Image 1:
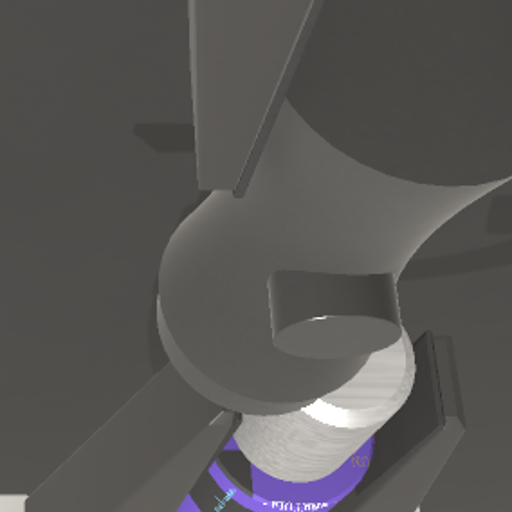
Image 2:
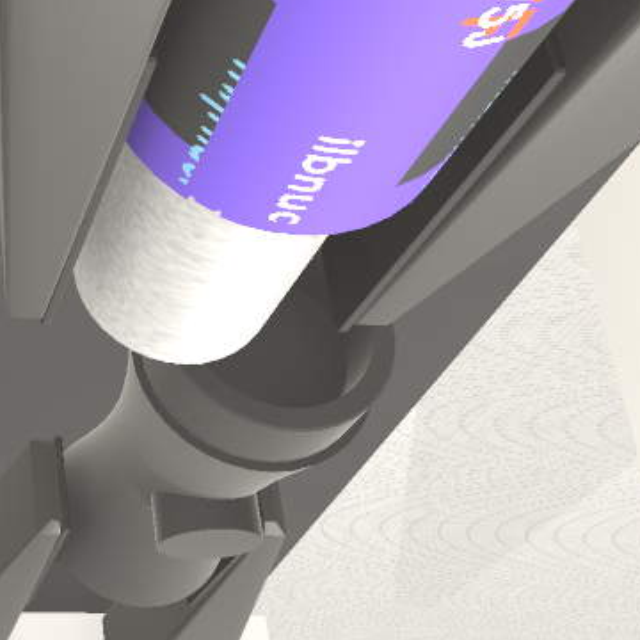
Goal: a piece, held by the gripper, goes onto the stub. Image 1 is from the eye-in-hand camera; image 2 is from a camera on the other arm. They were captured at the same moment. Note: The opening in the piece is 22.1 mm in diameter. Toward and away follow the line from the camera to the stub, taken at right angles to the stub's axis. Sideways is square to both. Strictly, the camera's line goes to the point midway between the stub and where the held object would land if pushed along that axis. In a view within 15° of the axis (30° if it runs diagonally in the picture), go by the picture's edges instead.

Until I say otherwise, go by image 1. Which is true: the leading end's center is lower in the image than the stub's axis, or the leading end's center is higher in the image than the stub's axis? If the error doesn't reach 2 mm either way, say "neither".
neither
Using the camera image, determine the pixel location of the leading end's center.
(254, 318)
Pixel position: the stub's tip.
(346, 351)
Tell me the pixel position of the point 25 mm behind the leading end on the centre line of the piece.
(297, 247)
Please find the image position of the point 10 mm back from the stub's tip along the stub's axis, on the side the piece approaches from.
(365, 327)
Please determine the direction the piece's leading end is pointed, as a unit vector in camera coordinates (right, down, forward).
[-0.06, 0.49, 0.87]
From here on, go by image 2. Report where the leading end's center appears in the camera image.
(278, 318)
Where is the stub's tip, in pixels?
(167, 280)
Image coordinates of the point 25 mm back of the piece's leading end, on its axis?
(217, 401)
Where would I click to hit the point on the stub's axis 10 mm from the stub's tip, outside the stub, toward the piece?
(146, 320)
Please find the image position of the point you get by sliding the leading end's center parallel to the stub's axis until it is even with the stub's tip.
(308, 277)
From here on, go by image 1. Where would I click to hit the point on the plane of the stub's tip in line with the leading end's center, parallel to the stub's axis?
(239, 343)
